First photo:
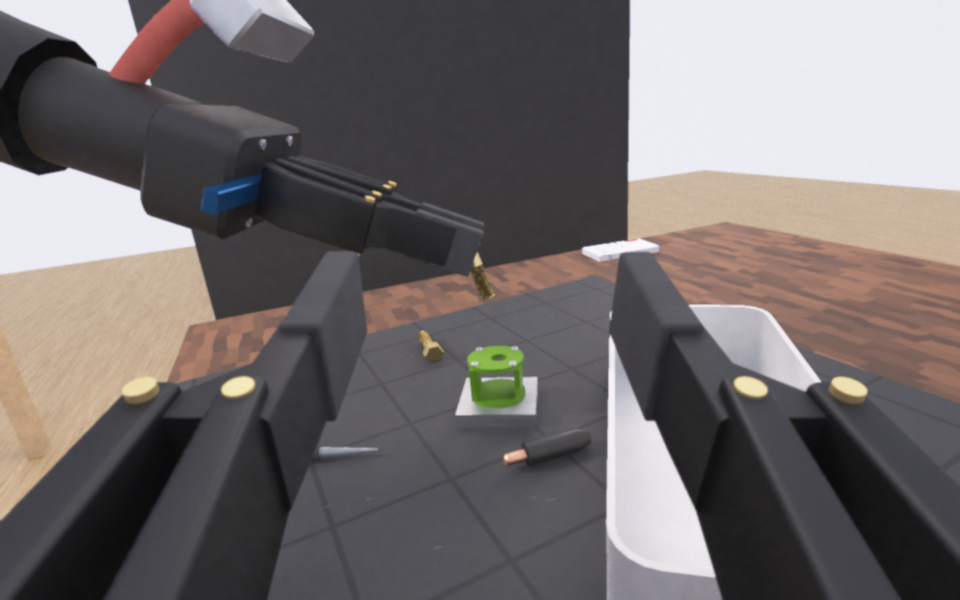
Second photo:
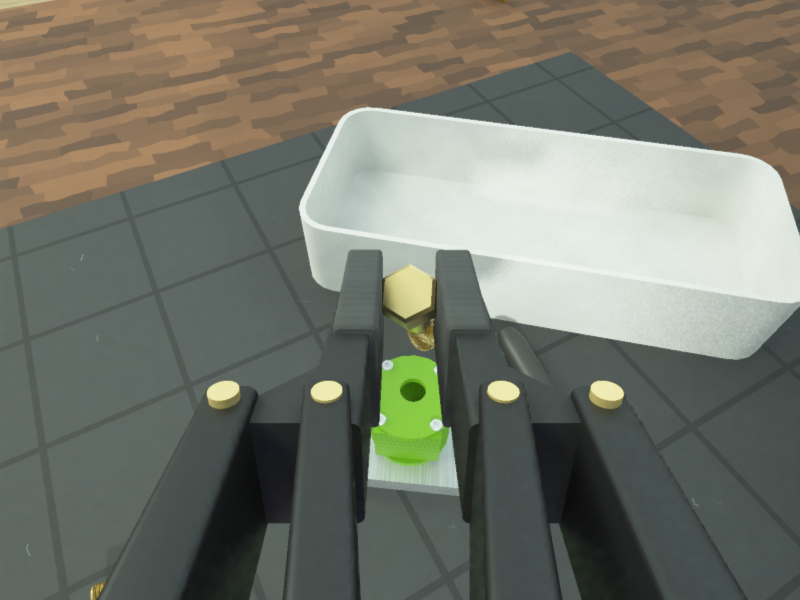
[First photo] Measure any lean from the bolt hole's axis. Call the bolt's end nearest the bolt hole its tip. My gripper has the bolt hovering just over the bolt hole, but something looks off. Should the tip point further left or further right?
Further left.

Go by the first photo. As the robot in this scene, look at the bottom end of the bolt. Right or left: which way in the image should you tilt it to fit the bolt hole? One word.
left

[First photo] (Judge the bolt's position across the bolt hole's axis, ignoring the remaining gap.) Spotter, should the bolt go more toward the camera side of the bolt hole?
No

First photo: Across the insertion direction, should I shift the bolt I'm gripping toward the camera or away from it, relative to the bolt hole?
I should shift it away from the camera.

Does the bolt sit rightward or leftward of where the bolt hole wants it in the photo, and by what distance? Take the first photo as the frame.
Leftward, 3.3 mm

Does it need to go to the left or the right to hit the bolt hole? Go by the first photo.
right

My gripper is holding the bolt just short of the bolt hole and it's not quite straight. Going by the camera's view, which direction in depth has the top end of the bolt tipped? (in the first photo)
Away from the camera
